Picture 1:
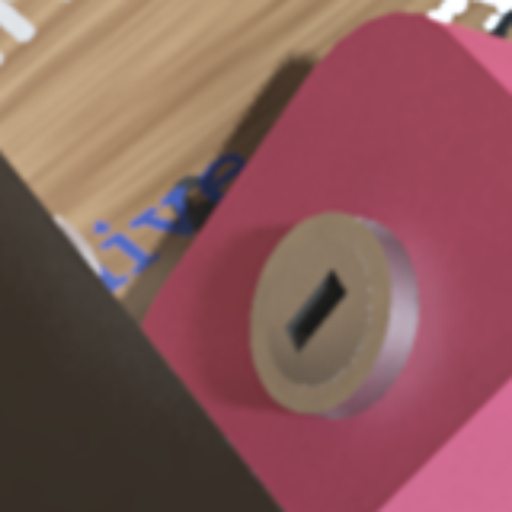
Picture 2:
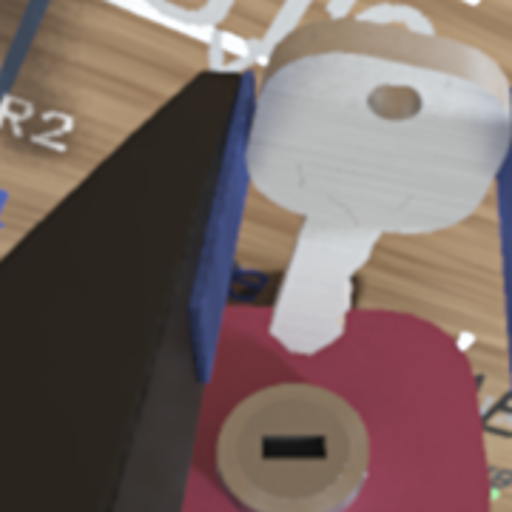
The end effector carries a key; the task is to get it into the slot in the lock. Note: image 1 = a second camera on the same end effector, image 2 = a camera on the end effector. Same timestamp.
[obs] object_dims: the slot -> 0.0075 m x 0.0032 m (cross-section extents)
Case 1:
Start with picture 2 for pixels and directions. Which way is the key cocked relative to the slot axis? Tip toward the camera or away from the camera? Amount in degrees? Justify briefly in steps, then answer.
Tip at [301, 340]
30 mm back along its center line: [371, 151]
If it were straight, that would be at [319, 112]
The difference has a component of 30.2 px toward the camera
At about 8.21 px/mm, that's 30.2 / 8.21 = 3.7 mm
Its back end leans asin(3.7 / 30) = 7° that way, so its tip points away from the camera
So: away, 7°
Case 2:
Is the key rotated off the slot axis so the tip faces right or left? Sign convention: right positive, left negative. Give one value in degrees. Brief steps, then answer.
Tip at [301, 340]
30 mm back along its center line: [371, 151]
If it were straight, that would be at [319, 112]
The difference has a component of 53.7 px right
At about 12.56 px/mm, that's 53.7 / 12.56 = 4.3 mm
Its back end leans asin(4.3 / 30) = 8° that way, so its tip points left
So: -8
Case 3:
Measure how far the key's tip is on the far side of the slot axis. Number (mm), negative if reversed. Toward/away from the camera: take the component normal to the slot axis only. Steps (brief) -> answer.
Picture 2: tip at [301, 340], slot at [294, 447]
Picture 1: tip at [88, 268], slot at [315, 311]
Let g be the gap along the axis, d the offset away from picture 2's camera, and s the offset to the right in picture 2
s ≈ -0.2 mm
In picture 2 it looks 10.2 mm out along the axis: 0.52 g + 0.85 d = 10.2
In picture 1 it looks 16.8 mm out along the axis: 0.79 g + 0.48 d - 0.38 s = 16.8
Solving: g = 22.1 mm, d = -1.5 mm
So: -1.5
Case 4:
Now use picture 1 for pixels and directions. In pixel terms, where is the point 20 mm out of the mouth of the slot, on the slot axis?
[108, 259]
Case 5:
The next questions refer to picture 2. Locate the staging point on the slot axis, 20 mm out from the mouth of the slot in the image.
[302, 341]
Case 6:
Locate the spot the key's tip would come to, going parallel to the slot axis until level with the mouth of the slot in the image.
[291, 459]
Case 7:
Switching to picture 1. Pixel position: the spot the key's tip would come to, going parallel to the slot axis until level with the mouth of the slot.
[320, 325]
